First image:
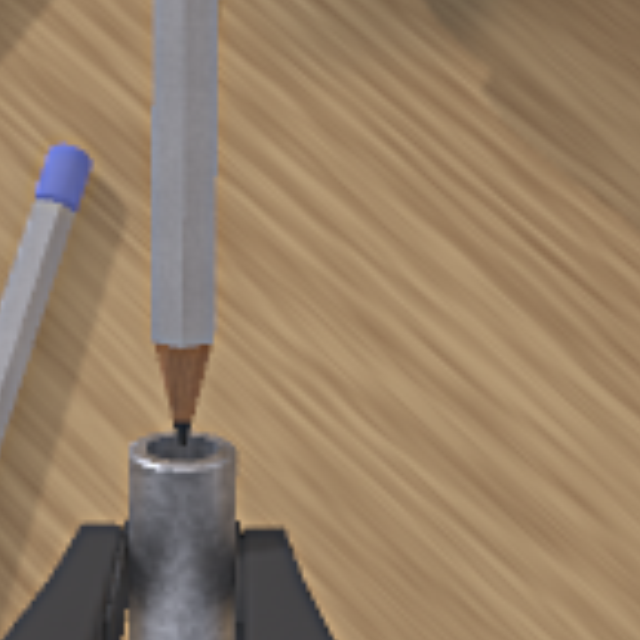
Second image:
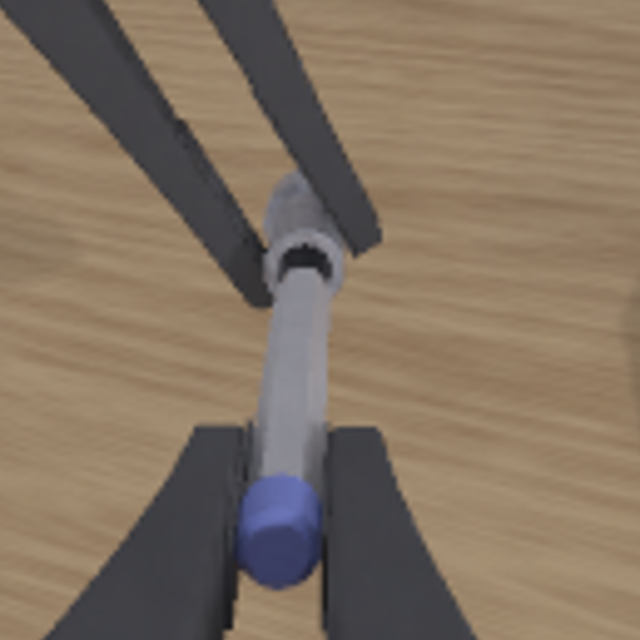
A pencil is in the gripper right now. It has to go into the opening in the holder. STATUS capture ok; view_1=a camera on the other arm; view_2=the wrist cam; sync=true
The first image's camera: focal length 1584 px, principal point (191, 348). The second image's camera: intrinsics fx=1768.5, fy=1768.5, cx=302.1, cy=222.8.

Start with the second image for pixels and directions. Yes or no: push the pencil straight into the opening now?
Yes. It's lined up and straight, so guide it straight in.
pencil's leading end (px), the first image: (182, 445)
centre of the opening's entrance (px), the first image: (182, 448)
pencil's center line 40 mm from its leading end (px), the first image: (185, 74)
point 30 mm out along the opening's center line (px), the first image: (184, 175)
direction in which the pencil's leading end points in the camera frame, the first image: [-0.01, 0.96, 0.30]
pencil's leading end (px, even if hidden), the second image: (304, 271)
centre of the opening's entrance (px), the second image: (304, 270)
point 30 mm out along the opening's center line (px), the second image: (299, 325)
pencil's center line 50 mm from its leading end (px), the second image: (295, 370)
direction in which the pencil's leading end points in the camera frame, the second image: [0.02, -0.21, 0.98]
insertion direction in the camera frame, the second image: [0.02, -0.21, 0.98]
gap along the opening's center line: 0.3 mm
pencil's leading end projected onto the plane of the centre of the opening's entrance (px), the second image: (304, 270)
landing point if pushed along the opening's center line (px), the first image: (182, 448)
